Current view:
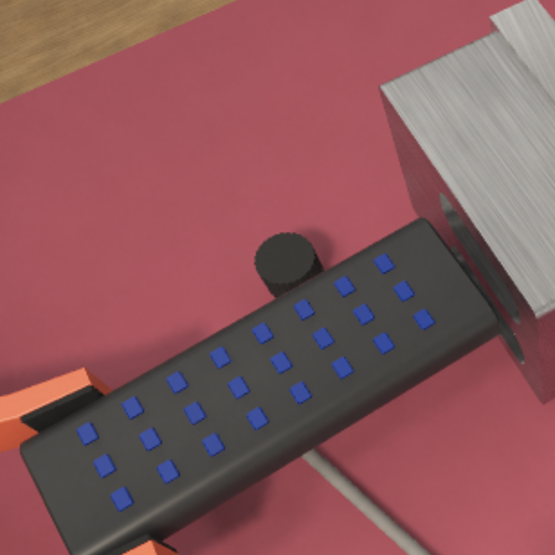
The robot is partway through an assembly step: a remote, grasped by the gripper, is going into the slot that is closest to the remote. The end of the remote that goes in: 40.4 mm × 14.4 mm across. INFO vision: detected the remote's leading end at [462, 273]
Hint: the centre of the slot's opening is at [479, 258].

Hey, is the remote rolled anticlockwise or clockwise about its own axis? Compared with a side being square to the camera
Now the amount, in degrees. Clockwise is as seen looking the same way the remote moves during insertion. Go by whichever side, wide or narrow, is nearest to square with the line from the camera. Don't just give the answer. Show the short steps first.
Across its tip, its midline runs from [425, 224] to [501, 325]
Square to the camera, that would run from [425, 211] to [498, 334]
So it's rolled about 30° anticlockwise
So: 30° anticlockwise
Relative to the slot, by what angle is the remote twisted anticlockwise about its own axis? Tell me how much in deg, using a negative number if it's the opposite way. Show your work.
Across its tip, its midline runs from [425, 224] to [501, 325]
Matched to the slot, that would run from [425, 224] to [501, 325]
So it's rolled about 0°
So: 0
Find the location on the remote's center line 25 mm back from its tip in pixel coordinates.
[383, 320]
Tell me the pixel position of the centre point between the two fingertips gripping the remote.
[134, 468]
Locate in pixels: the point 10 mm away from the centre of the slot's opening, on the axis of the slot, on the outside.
[446, 275]
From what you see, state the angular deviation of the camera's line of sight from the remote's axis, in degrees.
79
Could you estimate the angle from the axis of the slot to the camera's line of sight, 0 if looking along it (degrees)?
79
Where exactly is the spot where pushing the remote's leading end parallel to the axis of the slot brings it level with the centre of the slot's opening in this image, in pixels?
[480, 264]
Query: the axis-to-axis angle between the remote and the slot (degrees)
3
